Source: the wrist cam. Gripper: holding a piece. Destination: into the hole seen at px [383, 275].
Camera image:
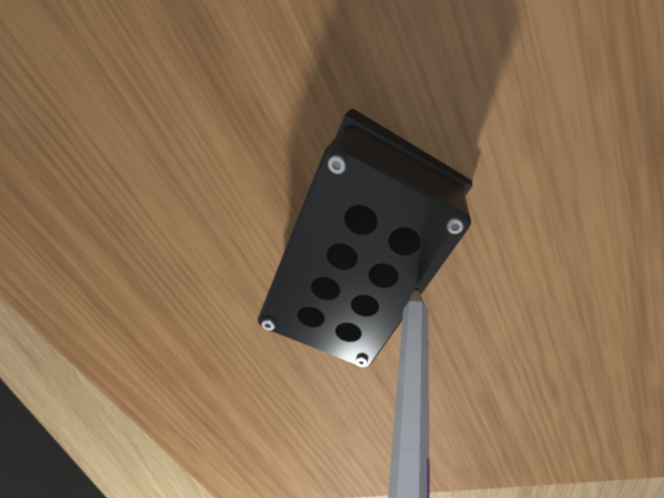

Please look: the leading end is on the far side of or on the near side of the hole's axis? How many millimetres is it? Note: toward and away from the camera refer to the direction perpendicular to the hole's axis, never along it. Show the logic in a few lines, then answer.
Leading end at (416, 288), hole at (383, 275)
Gap along the axis ≈ 1.3 mm
Pushed straight in, it lands at (416, 286)
Its miss has a component of 7.1 px to the far side
Scale that way ≈ 2.04 px/mm
Offset = 7.1 / 2.04 = 3.5 mm
Answer: far side, 3.5 mm
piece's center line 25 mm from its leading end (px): (414, 332)
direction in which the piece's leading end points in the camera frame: [0.05, -0.56, 0.83]
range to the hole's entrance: 14.2 cm
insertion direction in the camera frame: [0.05, -0.55, 0.83]
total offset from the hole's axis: 14.1 mm
